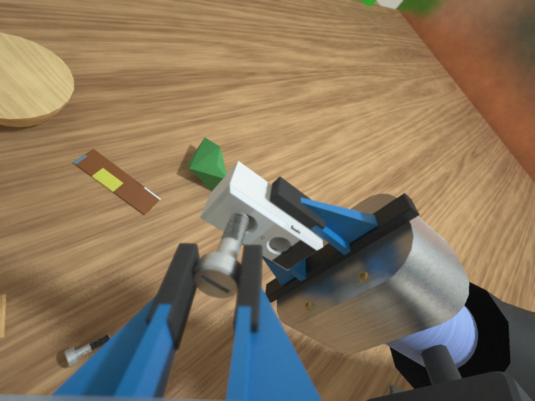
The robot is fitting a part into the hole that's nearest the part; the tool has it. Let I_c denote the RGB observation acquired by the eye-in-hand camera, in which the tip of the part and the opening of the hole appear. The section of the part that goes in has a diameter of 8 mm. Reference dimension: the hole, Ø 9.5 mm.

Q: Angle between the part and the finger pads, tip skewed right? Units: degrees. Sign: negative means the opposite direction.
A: +7.5
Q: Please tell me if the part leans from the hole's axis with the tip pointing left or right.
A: right
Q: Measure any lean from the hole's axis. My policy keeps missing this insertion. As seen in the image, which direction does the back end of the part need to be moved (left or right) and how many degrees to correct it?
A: Right, 3.7 degrees
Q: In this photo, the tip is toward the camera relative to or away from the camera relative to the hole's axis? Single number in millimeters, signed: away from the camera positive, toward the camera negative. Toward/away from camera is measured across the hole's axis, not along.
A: -4
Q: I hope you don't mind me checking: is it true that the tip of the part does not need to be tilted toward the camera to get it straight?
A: No
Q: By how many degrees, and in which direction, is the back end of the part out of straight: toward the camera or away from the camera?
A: 2.9°, toward the camera
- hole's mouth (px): (244, 223)
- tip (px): (239, 219)
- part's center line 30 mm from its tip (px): (217, 277)
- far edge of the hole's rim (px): (242, 231)
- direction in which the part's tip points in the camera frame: [0.15, -0.56, 0.82]
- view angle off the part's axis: 41.0°
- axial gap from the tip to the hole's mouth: 2 mm
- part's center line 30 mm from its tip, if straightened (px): (223, 282)
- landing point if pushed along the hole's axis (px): (240, 216)
